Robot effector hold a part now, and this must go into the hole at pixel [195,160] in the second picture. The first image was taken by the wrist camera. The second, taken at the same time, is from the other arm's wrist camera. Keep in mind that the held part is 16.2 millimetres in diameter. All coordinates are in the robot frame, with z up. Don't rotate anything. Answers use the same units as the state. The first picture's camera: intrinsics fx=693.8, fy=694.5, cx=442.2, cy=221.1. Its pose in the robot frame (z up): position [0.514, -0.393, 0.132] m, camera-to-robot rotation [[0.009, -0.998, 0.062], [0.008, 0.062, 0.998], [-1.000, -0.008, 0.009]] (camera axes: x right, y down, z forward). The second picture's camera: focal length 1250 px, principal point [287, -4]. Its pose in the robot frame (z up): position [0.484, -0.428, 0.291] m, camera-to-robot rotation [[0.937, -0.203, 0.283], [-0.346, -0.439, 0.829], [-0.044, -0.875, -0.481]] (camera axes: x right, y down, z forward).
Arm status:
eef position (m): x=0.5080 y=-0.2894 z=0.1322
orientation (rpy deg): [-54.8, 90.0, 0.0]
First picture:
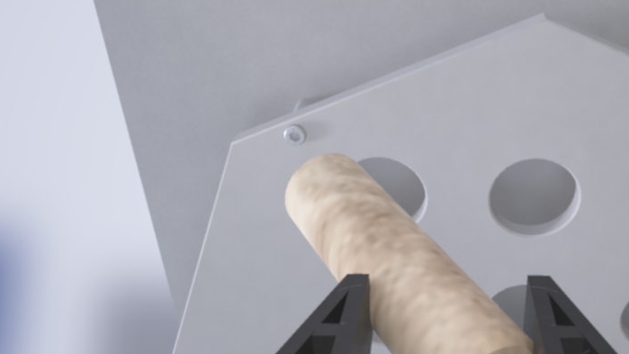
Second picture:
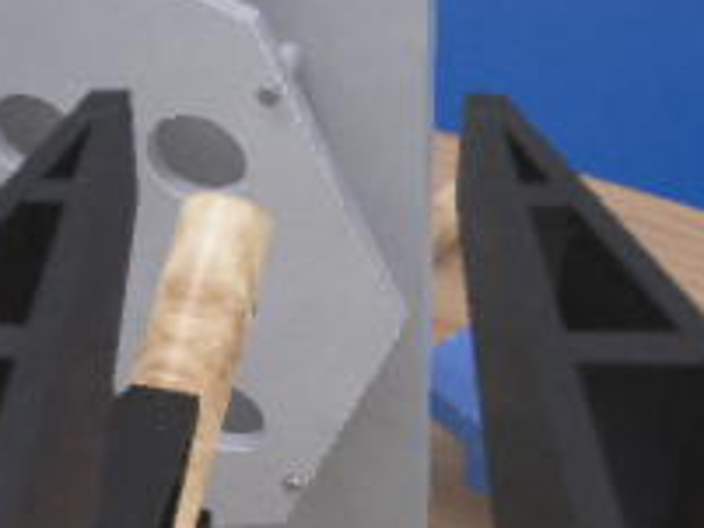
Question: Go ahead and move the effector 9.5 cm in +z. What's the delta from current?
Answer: x=0.0000 y=0.0000 z=0.0950
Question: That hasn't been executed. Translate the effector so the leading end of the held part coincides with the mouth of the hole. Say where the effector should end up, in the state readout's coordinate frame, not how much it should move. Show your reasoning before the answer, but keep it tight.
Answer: Now at x=0.5080 y=-0.2894 z=0.1322
Move by x=0.0009 y=0.0270 z=-0.0083
x: 0.5080 + 0.0009 = 0.5089
y: -0.2894 + 0.0270 = -0.2624
z: 0.1322 - 0.0083 = 0.1239
Answer: x=0.5089 y=-0.2624 z=0.1239
